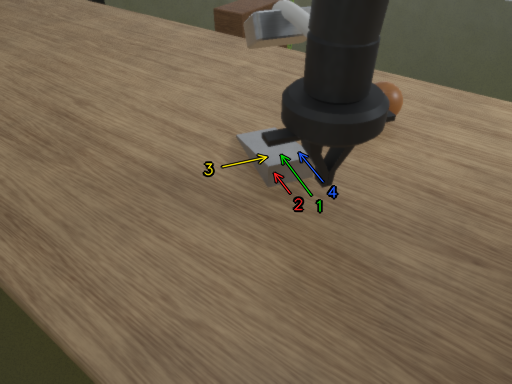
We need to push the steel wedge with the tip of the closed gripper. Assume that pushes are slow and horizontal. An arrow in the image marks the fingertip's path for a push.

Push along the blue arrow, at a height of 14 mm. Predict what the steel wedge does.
It slides, and turns counterclockwise by about 15° (seen from above).

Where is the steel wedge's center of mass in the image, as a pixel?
[276, 155]
